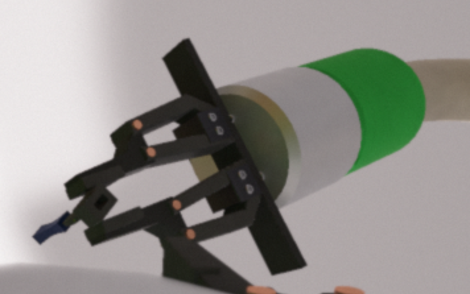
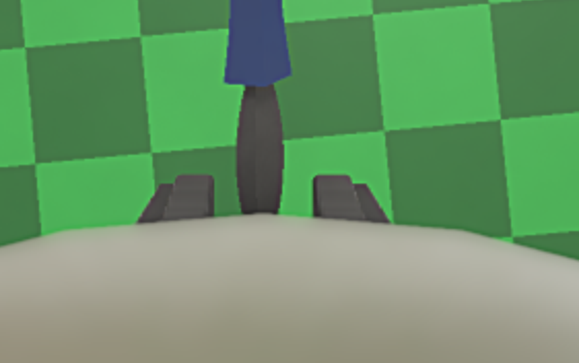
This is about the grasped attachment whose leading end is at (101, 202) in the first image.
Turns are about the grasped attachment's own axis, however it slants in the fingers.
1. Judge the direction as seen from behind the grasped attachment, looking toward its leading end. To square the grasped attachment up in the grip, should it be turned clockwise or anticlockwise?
anticlockwise
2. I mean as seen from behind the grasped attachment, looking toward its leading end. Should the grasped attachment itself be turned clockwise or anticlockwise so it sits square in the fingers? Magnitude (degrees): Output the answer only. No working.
26.0° anticlockwise
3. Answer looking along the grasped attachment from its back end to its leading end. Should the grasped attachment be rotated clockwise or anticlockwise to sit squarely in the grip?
anticlockwise
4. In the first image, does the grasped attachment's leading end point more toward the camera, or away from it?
toward
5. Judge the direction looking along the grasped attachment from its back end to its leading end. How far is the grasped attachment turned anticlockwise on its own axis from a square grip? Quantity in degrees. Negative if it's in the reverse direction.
-26.0
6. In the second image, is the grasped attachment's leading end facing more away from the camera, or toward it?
away
